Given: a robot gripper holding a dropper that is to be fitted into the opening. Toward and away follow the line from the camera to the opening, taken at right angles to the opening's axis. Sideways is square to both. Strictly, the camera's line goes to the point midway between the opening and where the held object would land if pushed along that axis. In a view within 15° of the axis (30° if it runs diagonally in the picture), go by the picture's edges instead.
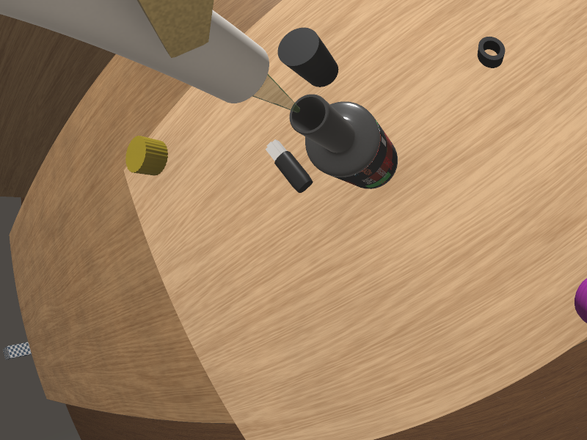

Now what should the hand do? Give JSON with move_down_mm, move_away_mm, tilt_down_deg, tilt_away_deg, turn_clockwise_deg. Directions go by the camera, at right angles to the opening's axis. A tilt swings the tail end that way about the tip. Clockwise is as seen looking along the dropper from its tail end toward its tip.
{"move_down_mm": -1.3, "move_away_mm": -0.4, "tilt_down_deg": 0, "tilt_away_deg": 0, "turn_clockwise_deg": 0}
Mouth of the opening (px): (308, 113)
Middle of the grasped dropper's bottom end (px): (297, 110)
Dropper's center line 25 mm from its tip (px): (263, 87)
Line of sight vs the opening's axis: 31 degrees
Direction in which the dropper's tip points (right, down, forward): [0.46, 0.00, 0.89]
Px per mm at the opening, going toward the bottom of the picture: 2.4
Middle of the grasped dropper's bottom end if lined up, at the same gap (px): (300, 107)
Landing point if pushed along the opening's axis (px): (305, 115)
